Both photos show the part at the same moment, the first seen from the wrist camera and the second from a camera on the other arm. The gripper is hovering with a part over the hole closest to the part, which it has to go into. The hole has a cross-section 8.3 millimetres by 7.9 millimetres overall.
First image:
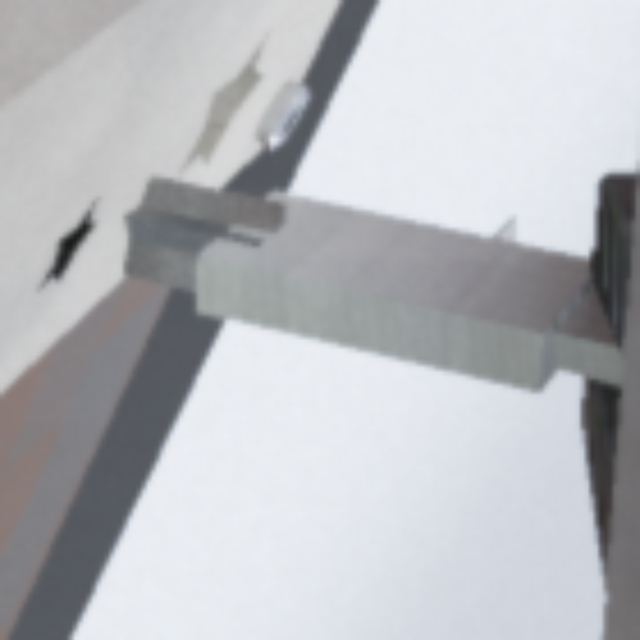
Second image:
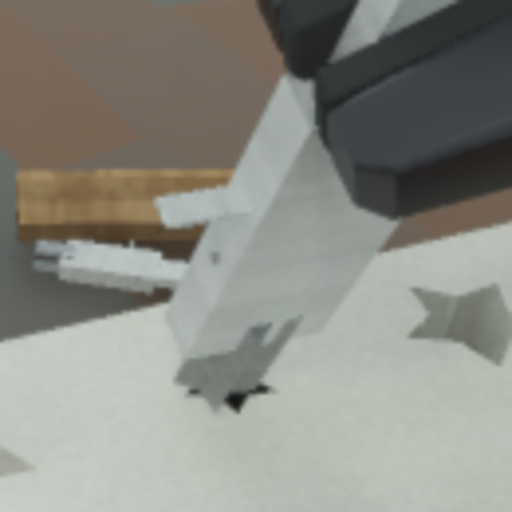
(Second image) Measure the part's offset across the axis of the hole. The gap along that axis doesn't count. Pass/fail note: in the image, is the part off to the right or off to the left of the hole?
Off to the left
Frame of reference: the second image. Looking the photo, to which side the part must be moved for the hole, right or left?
Right
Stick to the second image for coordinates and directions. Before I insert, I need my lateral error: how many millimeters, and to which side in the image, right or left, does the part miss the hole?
1 mm, left
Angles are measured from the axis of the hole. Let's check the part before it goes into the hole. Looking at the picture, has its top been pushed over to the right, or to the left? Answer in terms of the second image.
Right
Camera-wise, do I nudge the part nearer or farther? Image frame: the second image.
farther
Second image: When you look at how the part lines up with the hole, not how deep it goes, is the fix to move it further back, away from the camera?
Yes
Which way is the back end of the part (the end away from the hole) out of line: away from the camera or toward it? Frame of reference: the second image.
Toward it
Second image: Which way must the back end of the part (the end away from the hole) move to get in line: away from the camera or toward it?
Away from the camera
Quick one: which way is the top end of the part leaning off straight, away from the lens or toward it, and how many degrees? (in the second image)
Toward the lens, 18°
